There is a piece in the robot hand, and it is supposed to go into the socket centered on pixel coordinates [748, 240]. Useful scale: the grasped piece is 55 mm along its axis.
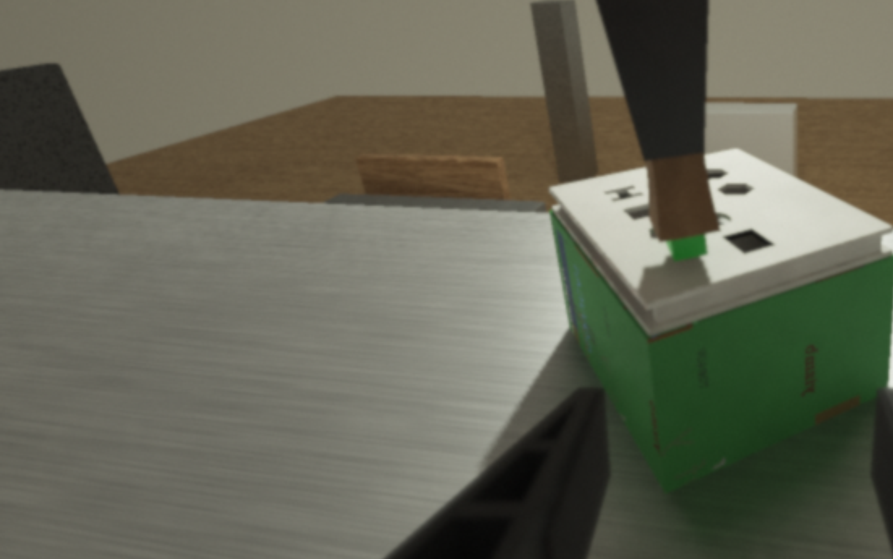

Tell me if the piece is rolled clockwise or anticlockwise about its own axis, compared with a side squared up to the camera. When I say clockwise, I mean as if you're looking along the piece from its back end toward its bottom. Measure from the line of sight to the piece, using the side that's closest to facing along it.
anticlockwise
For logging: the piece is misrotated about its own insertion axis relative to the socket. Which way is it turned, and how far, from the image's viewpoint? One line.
clockwise 14 degrees
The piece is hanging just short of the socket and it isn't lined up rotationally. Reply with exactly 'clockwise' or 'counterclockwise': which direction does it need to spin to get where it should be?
counterclockwise
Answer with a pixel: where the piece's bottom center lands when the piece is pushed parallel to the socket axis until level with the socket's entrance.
(687, 258)
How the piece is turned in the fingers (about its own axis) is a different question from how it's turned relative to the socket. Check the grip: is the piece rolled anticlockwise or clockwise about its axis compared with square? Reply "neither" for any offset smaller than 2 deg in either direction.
anticlockwise
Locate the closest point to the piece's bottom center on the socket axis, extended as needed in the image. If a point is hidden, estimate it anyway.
(747, 233)
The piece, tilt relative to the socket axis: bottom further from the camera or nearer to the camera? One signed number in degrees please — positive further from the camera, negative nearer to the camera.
-6
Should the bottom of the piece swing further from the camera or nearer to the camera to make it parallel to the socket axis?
further
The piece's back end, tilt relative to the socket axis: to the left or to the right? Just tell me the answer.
left
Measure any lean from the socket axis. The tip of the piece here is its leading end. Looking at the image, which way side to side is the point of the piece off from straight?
Right
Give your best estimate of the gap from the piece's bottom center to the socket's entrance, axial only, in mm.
3 mm
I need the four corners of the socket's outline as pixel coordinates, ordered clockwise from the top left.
(723, 236), (751, 229), (773, 244), (744, 253)
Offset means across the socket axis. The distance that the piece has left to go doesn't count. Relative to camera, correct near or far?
Far
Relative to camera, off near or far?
Near
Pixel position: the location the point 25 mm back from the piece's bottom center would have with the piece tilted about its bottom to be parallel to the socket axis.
(681, 178)
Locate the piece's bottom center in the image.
(687, 251)
